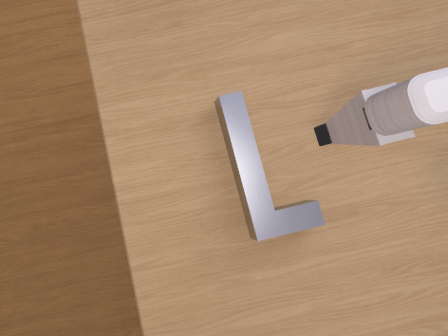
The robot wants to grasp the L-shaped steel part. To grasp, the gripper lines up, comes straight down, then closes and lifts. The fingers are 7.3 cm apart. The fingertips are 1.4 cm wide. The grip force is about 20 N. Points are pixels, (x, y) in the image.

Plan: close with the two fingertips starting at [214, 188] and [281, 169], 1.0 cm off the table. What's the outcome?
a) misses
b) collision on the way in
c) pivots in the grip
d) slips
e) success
e
